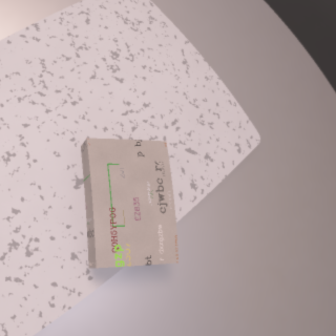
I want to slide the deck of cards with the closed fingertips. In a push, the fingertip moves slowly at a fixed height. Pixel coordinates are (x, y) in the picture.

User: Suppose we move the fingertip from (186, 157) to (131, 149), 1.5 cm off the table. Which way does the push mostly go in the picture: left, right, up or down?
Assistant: left

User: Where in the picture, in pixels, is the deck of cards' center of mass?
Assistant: (130, 202)

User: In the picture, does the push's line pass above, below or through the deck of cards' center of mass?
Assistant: Above it

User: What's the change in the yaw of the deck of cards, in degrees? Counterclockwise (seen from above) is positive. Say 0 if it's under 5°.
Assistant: 29
